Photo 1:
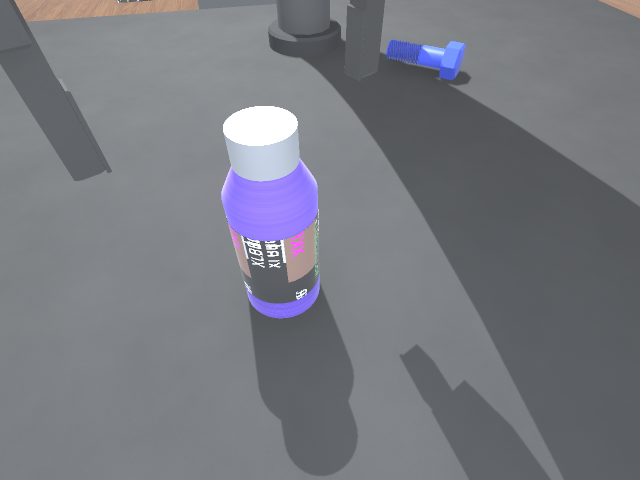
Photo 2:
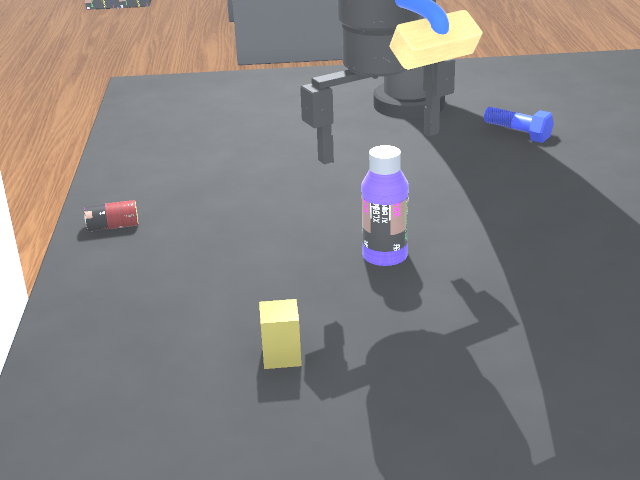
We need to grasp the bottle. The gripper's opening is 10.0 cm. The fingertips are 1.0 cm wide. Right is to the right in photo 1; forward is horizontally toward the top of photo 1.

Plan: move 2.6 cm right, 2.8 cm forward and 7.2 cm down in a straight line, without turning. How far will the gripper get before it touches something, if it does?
About 7.1 cm
